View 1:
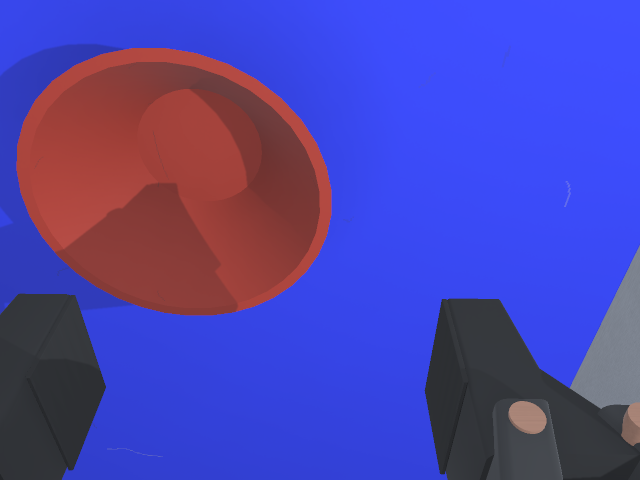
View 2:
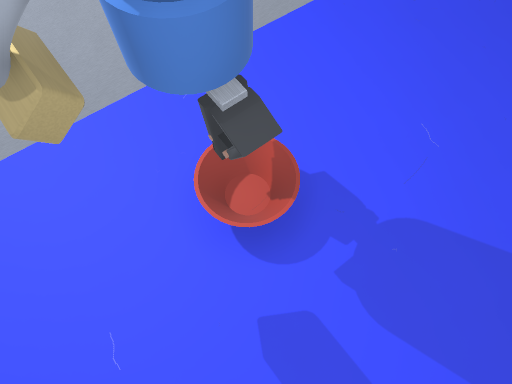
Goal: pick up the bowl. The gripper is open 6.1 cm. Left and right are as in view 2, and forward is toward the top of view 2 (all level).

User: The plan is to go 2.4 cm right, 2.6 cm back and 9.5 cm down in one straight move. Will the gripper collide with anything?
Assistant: Yes
